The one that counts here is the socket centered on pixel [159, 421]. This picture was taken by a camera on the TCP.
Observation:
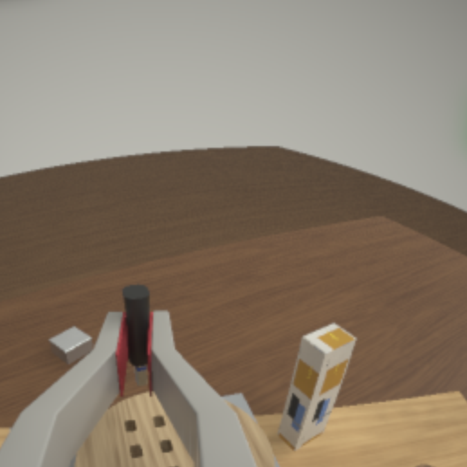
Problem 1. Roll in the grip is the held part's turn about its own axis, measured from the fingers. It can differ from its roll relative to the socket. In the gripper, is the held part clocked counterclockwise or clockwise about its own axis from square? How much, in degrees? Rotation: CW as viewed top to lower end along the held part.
Unclear from this view: somewhere between 20° clockwise and 22° counterclockwise. I'd look again from closer, or from another side.

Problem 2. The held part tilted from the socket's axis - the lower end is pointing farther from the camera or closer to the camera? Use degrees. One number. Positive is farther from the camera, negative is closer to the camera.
-2

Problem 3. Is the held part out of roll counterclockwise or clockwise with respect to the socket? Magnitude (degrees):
Can't tell exactly from this view: probably between 29° clockwise and 13° counterclockwise. A closer look or another angle would help.

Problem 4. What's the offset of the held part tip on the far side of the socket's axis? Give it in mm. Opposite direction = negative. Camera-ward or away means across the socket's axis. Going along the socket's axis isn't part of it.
0.4

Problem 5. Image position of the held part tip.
[141, 381]

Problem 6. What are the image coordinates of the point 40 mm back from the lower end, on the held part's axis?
[136, 294]

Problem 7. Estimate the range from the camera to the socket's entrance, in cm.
18.4 cm

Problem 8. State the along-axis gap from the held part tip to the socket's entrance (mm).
24.5 mm

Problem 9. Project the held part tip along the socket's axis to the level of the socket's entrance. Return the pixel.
[143, 421]

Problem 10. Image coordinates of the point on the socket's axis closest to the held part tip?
[158, 381]

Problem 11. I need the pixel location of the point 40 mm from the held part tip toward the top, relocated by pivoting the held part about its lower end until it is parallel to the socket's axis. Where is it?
[137, 296]
